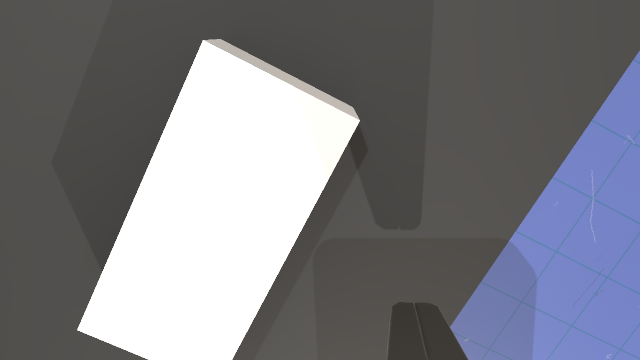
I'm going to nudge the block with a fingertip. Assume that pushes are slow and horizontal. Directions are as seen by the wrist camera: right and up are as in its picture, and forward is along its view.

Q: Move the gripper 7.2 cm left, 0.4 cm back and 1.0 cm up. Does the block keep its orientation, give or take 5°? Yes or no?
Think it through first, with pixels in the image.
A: The push goes from (413, 308) to (146, 274).
In the image, it goes mostly left.
The center of mass is at (218, 215).
The push's line passes below the center of mass.
Pushing left, below the center of mass, turns it clockwise.
Answer: No

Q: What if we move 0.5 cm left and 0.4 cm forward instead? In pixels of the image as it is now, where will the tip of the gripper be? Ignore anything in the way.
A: (394, 305)
